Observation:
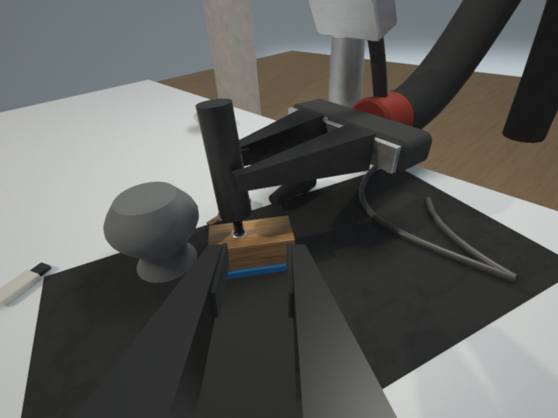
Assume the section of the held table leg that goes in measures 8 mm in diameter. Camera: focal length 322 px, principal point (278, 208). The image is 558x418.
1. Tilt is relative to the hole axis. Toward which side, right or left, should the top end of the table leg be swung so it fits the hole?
right
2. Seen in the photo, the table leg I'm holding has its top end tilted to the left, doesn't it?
Yes
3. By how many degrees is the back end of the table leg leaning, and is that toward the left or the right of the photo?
2°, toward the left.
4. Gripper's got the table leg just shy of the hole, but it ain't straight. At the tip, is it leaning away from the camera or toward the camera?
Toward
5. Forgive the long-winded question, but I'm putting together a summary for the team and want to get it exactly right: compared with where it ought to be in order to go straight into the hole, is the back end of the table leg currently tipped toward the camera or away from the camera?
Away
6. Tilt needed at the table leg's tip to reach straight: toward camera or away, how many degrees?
Away, 4°
